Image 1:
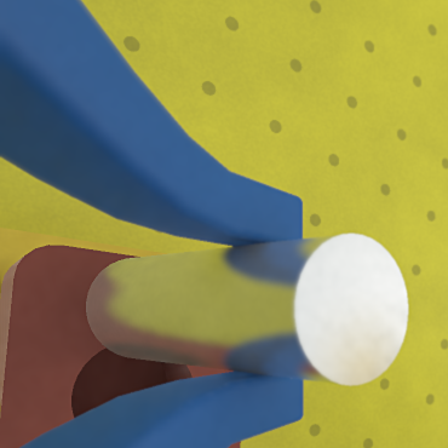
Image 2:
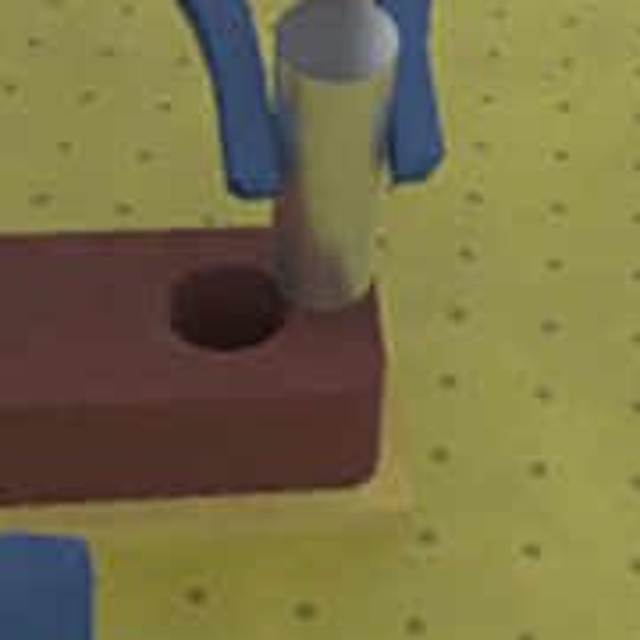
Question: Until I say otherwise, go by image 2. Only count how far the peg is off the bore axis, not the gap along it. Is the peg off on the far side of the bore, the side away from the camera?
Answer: Yes
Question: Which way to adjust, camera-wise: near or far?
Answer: Near.
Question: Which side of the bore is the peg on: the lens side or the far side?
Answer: the far side
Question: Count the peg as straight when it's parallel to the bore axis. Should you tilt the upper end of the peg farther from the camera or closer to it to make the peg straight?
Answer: farther
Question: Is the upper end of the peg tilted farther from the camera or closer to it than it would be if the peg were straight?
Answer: closer
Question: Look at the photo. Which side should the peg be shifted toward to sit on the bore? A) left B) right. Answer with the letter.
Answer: A
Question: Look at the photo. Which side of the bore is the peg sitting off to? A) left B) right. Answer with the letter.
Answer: B
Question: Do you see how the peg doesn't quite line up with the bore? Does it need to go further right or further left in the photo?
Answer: It needs to go further left.
